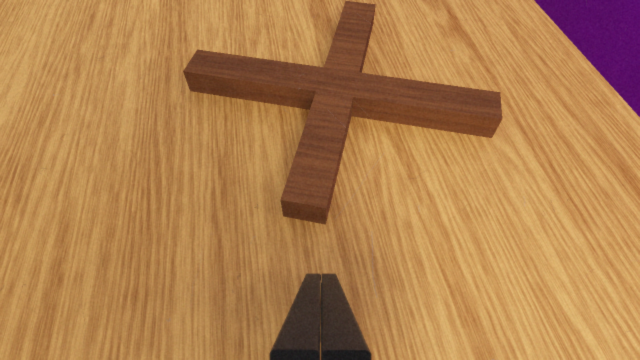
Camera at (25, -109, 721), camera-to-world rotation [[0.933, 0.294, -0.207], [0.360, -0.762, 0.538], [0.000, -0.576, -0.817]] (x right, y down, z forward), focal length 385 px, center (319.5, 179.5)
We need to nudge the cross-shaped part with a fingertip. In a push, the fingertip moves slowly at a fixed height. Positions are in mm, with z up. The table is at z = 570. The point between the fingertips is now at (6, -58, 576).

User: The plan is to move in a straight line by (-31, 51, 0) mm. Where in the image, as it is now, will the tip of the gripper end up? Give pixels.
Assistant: (298, 161)

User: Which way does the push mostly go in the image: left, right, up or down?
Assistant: up

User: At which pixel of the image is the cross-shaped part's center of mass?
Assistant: (337, 91)

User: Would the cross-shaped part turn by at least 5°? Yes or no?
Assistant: Yes
